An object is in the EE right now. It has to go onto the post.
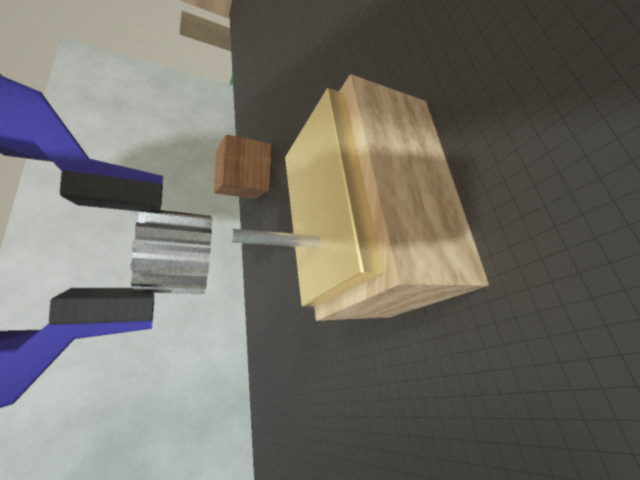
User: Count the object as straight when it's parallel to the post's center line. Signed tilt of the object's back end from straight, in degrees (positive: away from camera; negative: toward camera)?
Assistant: +6°
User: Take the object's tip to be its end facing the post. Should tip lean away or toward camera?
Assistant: away
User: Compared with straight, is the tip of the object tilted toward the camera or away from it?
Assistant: The tip is tilted 6° toward the camera.
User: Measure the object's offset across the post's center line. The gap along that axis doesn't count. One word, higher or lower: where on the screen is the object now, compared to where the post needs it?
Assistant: lower
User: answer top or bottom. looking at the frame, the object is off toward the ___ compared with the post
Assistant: bottom
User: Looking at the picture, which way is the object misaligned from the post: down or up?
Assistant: Down
